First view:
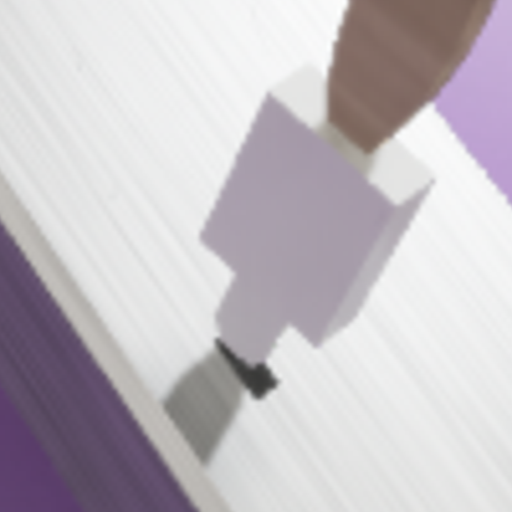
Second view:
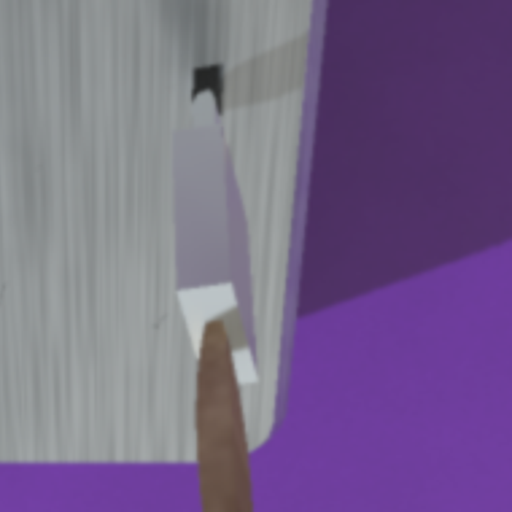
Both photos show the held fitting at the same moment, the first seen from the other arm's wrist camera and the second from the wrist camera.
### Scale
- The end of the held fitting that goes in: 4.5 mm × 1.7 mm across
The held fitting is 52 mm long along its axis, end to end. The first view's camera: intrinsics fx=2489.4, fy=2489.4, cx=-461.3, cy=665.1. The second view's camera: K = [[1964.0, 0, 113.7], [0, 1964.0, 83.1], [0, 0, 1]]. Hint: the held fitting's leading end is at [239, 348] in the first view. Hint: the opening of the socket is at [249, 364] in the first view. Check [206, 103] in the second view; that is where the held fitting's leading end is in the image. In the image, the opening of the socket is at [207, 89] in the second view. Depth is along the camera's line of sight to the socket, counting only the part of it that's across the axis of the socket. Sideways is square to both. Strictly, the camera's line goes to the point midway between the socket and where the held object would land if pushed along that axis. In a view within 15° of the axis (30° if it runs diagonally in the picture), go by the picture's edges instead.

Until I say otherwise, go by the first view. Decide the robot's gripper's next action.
Twist the held fitting 12° clockwise, as seen from its rear end. Move the held fitting 1.0 mm right and 0.7 mm closer to the camera. Then push it straight in.
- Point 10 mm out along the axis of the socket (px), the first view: [298, 272]
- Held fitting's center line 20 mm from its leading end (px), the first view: [343, 149]
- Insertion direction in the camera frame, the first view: [-0.05, 0.45, 0.89]
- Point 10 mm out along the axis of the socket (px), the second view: [212, 190]
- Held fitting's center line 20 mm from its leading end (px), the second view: [217, 318]
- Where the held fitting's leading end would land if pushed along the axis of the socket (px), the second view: [206, 101]
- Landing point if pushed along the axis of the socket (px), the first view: [238, 350]
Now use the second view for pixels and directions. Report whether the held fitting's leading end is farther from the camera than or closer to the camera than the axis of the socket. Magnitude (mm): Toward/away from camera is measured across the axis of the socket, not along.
1.2 mm farther
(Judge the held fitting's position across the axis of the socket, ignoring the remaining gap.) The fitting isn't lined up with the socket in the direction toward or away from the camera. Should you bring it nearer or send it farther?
Nearer
